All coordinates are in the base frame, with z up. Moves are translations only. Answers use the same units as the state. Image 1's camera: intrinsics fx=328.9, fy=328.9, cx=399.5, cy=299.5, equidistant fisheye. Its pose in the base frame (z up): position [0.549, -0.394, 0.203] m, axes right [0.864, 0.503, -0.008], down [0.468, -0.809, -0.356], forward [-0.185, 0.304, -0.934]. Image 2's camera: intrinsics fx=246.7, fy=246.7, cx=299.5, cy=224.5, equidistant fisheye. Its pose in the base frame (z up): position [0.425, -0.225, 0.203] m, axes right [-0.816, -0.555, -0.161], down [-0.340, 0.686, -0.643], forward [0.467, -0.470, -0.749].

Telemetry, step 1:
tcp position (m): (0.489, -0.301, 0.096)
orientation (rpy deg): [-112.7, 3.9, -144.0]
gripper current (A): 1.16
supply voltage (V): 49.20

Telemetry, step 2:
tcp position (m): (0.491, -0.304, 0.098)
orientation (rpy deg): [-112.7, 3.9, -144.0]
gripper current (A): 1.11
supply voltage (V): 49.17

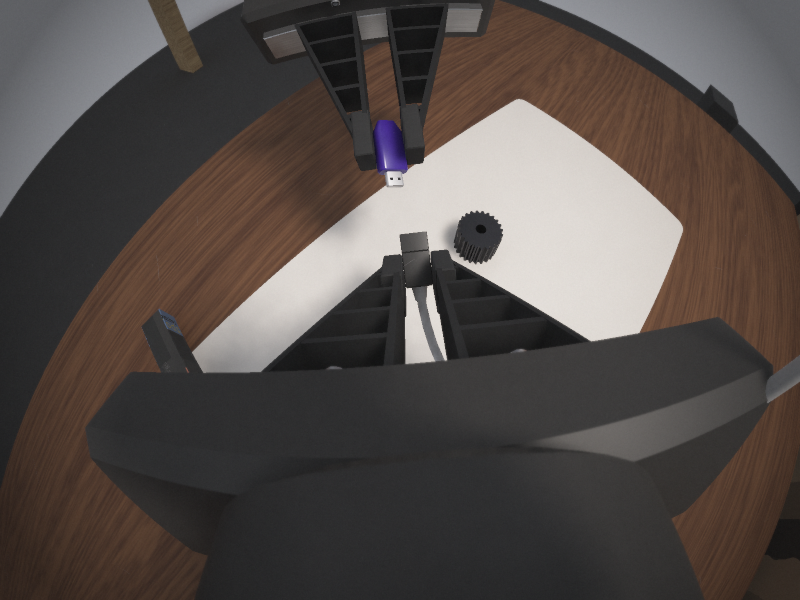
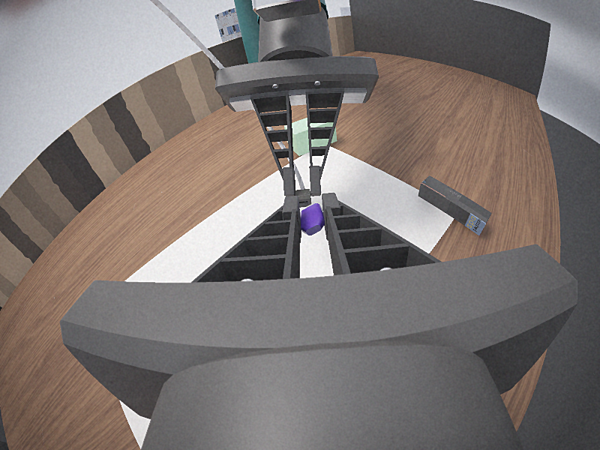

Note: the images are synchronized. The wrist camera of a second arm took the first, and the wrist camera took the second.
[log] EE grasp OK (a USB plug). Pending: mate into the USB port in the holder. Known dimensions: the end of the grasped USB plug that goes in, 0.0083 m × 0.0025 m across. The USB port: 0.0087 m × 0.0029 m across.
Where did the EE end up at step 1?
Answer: (0.489, -0.301, 0.096)
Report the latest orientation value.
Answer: [-112.7, 3.9, -144.0]
